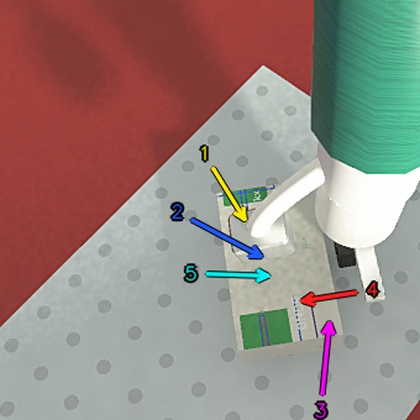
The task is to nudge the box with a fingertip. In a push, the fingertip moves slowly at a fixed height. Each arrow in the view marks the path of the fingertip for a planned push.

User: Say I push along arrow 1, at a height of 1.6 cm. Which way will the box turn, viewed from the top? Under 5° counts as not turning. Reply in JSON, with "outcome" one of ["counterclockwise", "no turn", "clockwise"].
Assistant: {"outcome": "no turn"}

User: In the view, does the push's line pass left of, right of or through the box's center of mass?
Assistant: Through it

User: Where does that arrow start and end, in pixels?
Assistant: From (213, 168) to (244, 219)
